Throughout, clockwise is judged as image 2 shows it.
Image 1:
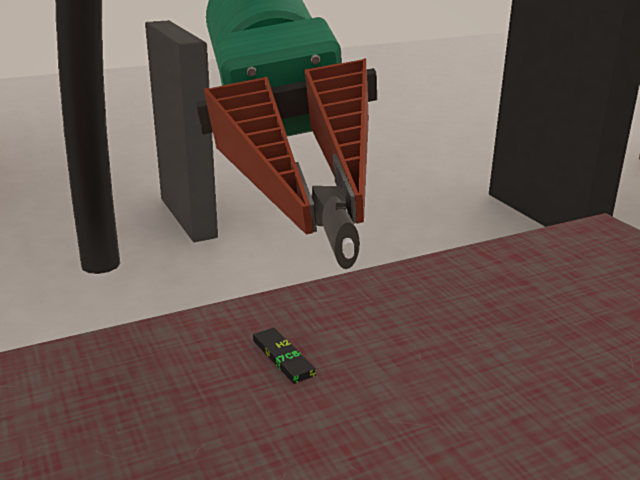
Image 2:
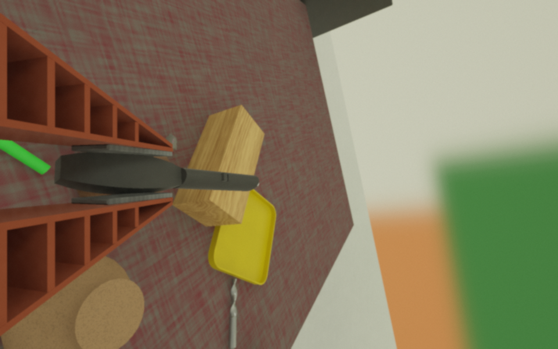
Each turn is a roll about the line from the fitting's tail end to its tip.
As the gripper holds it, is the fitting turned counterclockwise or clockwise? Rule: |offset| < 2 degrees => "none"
Counterclockwise
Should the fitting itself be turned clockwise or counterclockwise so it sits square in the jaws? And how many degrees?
Clockwise, 12.8 degrees
